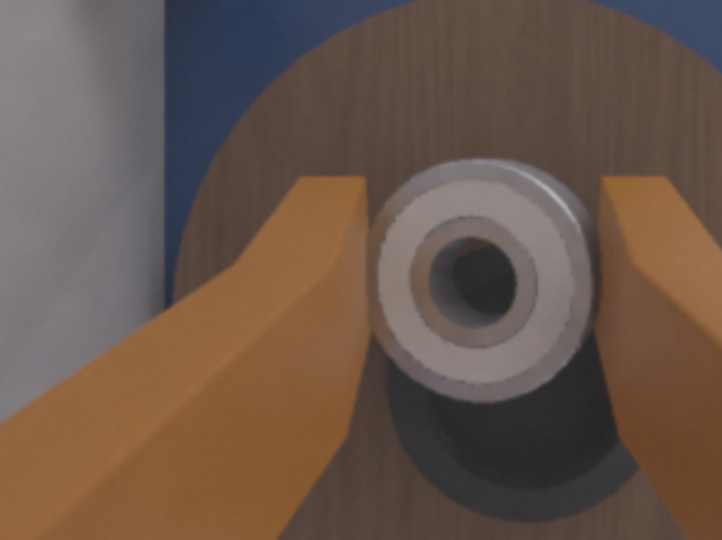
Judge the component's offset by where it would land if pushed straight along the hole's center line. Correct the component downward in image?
Yes

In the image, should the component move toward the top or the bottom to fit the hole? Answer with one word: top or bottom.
bottom

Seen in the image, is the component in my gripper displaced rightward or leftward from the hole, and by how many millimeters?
Leftward, 5.6 mm

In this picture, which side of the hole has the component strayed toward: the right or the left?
It has strayed toward the left.

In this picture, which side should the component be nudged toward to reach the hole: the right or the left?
It should be nudged toward the right.

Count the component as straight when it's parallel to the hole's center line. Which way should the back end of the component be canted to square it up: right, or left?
It should be canted right.

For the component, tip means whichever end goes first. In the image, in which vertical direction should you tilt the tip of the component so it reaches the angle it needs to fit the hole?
Down

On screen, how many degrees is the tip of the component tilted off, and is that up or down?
6°, up

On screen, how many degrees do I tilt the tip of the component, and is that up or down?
6°, down
